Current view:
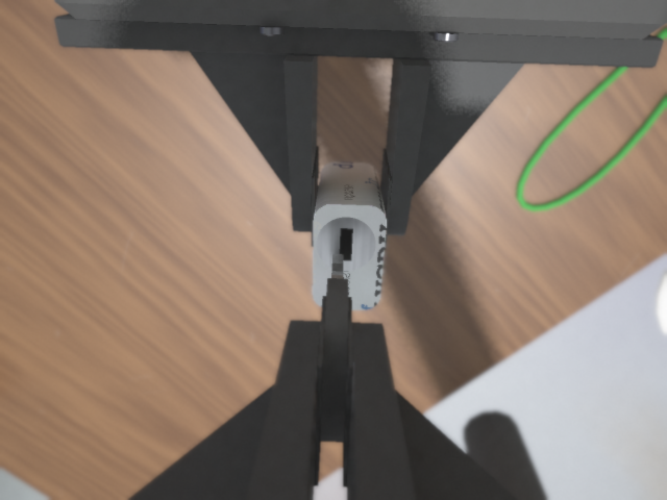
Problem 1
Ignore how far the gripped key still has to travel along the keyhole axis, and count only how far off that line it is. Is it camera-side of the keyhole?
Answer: No.
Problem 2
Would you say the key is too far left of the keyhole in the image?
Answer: Yes
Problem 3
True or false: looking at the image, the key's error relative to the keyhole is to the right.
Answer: False
